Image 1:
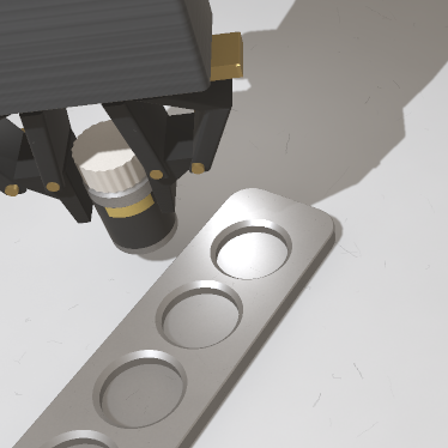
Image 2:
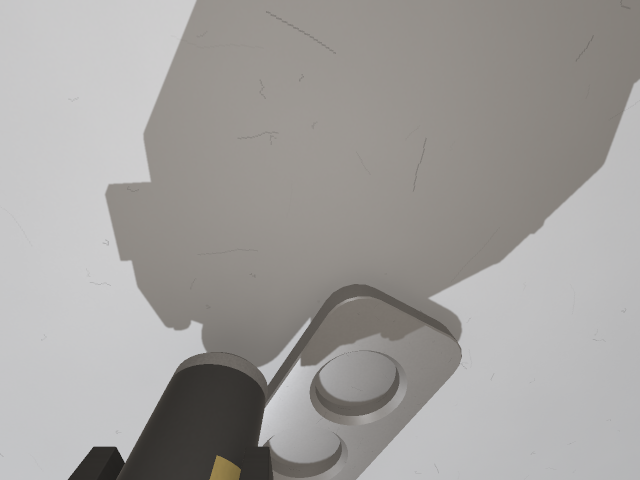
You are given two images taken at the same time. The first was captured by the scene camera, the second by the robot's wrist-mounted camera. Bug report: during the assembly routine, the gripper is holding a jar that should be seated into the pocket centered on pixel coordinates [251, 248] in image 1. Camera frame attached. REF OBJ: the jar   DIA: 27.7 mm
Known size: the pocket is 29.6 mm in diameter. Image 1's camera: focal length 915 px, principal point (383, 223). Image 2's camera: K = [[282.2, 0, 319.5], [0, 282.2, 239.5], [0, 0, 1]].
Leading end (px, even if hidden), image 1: (145, 230)
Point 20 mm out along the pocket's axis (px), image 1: (245, 214)
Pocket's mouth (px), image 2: (358, 390)
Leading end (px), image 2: (223, 380)
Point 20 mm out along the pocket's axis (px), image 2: (373, 451)
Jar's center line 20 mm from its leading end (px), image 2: (197, 453)
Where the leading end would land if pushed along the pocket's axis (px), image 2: (225, 371)
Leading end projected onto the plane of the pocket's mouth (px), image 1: (147, 235)

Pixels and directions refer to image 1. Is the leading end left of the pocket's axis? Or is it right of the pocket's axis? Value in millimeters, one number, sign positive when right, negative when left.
-39.8

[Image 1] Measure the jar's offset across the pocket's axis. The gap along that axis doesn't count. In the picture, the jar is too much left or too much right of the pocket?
Too much left

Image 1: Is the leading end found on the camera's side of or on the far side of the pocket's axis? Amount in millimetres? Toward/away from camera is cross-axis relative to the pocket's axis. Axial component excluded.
Far side, 19.9 mm

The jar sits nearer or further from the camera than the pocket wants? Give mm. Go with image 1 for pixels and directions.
Further, 19.9 mm.

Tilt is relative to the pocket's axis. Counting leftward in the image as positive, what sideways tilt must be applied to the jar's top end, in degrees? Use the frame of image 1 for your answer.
-5°

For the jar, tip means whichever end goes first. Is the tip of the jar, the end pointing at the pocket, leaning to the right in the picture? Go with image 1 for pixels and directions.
Yes

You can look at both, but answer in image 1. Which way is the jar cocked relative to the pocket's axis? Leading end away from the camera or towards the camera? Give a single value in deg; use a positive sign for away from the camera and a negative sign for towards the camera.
+4

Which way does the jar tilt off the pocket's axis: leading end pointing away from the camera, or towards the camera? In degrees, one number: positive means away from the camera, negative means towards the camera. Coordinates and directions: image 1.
+4
